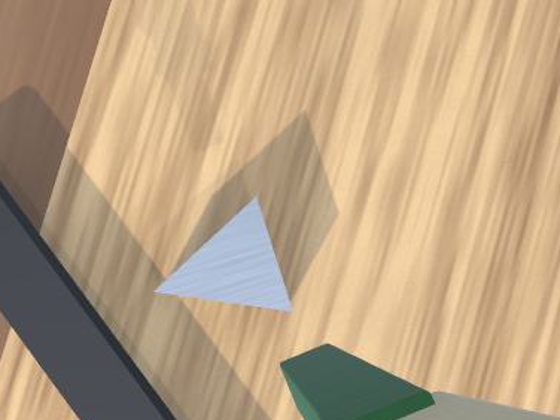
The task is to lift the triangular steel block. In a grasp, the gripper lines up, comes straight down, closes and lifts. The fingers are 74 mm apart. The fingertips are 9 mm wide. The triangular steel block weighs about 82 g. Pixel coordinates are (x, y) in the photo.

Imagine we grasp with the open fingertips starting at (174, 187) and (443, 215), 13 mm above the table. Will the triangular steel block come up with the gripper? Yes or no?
No
